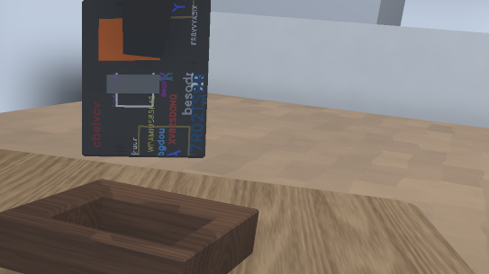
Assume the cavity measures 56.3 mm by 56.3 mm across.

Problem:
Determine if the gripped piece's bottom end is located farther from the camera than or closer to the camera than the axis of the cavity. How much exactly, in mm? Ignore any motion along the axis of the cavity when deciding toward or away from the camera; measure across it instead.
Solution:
6.7 mm farther
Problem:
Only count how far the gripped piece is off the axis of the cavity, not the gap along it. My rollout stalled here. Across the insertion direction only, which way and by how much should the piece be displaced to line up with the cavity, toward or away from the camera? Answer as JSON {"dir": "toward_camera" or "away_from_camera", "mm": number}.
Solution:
{"dir": "toward_camera", "mm": 6.7}
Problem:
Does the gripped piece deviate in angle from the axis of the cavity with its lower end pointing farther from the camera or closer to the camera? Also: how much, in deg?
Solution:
2.0° closer
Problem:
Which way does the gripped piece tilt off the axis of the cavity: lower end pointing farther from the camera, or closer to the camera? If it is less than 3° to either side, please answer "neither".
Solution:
neither
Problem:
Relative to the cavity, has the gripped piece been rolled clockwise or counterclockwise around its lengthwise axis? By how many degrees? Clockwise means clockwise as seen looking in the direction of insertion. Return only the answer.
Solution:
20.8° counterclockwise
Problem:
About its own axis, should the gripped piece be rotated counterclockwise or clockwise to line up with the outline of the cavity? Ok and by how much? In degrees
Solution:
20.8° clockwise
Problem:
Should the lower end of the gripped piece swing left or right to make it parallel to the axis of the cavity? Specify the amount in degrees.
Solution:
5.3° left
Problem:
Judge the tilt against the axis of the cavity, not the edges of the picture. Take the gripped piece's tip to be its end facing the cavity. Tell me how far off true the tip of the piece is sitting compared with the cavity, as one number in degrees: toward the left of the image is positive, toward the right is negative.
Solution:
-5.3°
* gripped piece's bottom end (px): (145, 149)
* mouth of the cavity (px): (132, 215)
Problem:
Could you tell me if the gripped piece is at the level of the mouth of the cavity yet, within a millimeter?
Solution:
no
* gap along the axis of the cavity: 28.4 mm
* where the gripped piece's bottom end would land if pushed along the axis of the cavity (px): (138, 212)
